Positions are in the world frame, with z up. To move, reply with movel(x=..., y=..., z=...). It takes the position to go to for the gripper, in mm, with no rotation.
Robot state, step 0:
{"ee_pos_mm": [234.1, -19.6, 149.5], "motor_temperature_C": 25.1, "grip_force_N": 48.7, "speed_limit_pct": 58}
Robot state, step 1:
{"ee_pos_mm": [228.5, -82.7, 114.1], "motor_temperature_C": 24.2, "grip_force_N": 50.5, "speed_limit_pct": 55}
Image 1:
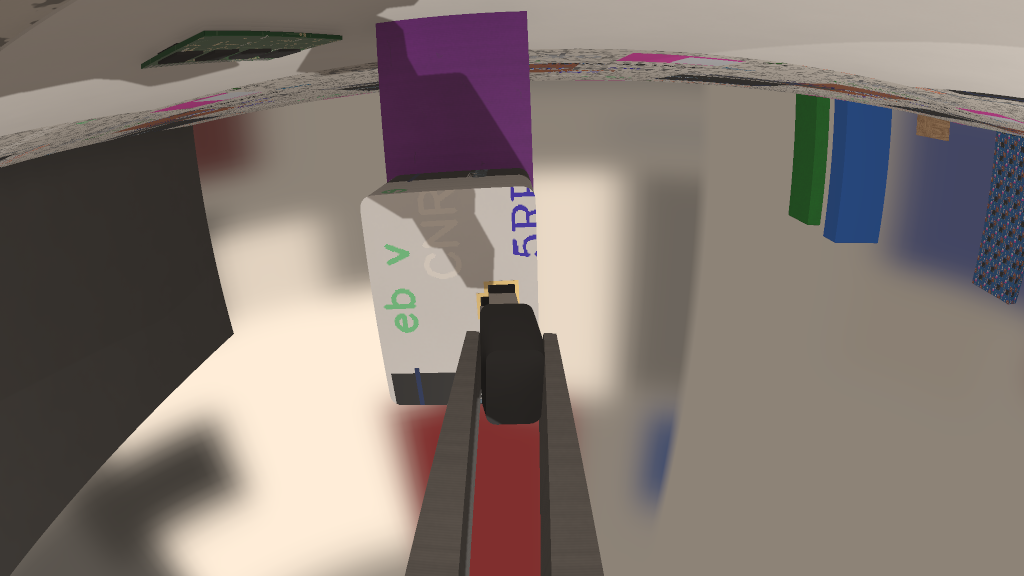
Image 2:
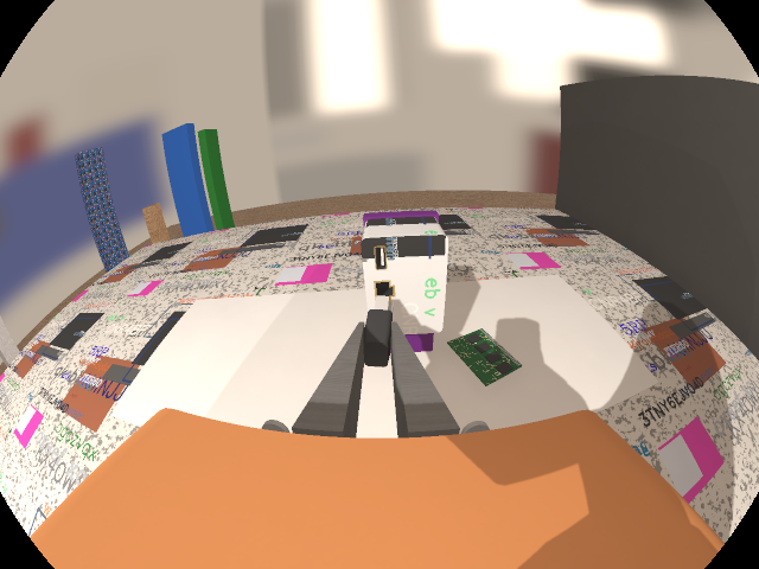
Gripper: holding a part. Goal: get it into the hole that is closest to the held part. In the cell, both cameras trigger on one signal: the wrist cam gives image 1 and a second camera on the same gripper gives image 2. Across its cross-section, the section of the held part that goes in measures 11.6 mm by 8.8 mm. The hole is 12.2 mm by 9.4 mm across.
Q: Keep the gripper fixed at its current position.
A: movel(x=228.5, y=-82.7, z=114.1)
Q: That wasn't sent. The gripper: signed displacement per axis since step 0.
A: [-5.6, -63.1, -35.4]
